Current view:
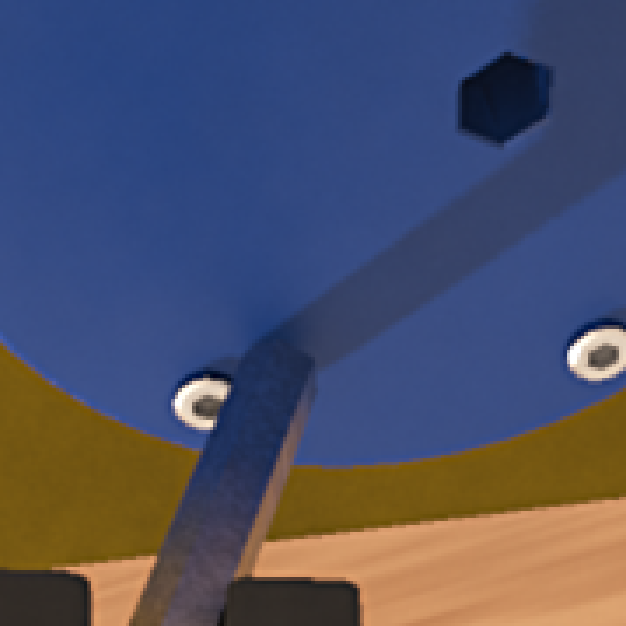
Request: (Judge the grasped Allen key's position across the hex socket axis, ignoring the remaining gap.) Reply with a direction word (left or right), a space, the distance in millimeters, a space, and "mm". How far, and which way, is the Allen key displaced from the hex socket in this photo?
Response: left 23.5 mm

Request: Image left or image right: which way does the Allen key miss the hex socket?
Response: Image left

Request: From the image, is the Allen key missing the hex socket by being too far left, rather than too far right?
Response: Yes

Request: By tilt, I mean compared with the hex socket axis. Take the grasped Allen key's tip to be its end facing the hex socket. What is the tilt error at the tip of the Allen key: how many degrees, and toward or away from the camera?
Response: 7° away from the camera

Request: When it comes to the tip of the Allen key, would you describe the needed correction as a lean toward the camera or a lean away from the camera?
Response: Toward

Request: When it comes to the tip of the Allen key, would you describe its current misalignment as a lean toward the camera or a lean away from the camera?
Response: Away

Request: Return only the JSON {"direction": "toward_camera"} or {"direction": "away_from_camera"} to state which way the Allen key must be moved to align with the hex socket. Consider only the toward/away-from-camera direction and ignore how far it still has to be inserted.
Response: {"direction": "toward_camera"}

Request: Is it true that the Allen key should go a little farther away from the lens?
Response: No

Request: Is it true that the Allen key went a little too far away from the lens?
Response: Yes

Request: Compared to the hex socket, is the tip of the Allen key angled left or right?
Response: Right.
